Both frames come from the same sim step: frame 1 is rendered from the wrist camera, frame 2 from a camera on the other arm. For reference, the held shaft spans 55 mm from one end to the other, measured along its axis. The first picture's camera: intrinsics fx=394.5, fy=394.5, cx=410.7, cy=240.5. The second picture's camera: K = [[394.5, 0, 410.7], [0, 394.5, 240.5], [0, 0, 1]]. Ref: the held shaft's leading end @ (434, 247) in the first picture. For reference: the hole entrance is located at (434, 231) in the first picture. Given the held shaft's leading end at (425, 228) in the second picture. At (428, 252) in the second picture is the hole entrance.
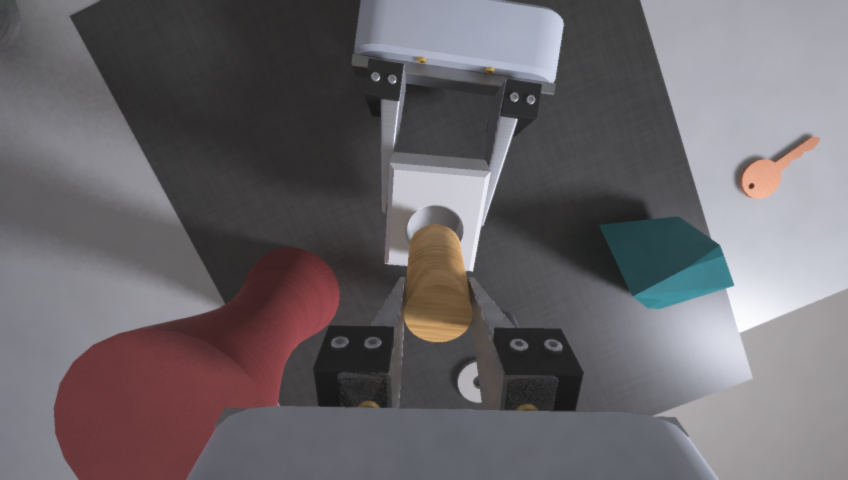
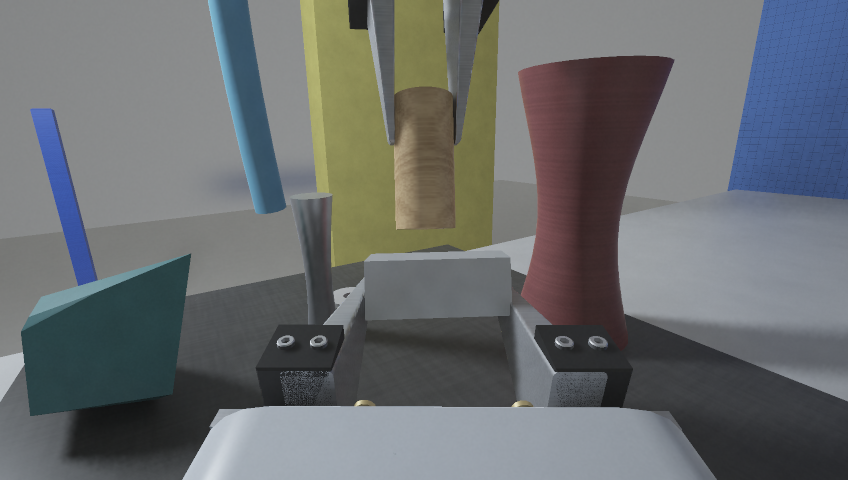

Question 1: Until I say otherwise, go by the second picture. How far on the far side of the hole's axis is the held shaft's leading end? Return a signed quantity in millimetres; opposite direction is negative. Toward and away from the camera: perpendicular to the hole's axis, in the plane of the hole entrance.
3.7
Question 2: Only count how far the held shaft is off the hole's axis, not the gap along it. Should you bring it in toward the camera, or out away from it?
In toward the camera
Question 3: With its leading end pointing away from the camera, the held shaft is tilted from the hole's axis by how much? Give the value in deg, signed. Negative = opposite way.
2.6
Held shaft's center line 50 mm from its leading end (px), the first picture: (437, 307)
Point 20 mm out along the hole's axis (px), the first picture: (435, 250)
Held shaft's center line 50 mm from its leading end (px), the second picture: (422, 109)
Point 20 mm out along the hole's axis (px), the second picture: (426, 204)
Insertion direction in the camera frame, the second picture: [0.03, 1.00, -0.04]
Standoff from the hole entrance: 10.1 mm
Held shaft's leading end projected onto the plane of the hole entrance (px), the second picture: (426, 252)
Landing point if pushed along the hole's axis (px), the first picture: (434, 238)
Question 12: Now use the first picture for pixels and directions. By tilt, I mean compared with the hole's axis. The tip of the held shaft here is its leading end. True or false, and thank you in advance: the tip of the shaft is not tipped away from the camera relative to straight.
False
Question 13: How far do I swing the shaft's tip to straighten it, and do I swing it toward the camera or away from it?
2.6°, toward the camera
